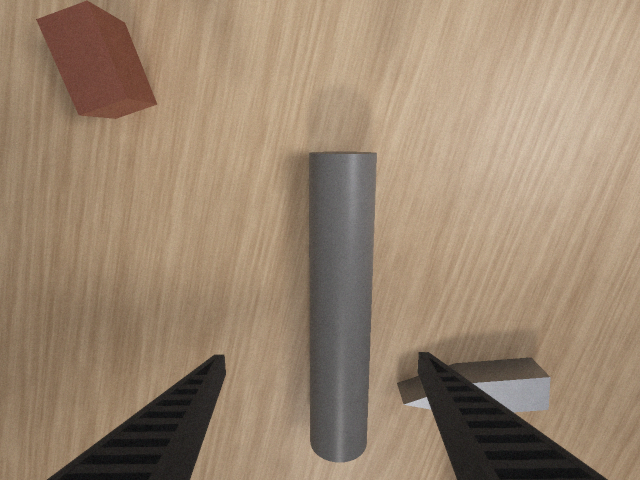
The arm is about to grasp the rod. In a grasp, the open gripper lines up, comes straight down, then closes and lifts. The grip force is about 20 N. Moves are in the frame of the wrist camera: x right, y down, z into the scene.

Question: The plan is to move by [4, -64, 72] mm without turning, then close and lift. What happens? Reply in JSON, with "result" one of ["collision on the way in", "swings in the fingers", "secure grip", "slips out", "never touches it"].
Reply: {"result": "secure grip"}

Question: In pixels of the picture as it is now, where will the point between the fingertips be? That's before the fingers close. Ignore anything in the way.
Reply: [328, 192]

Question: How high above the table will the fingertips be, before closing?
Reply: 14 mm
